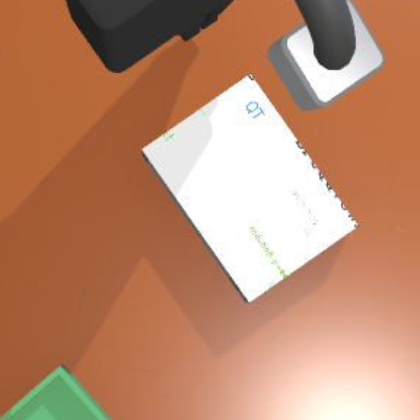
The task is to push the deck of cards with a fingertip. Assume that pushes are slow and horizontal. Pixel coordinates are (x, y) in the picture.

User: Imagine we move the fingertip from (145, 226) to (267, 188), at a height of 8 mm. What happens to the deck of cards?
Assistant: It slides along with almost no turn.

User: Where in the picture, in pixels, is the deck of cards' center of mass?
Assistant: (247, 190)
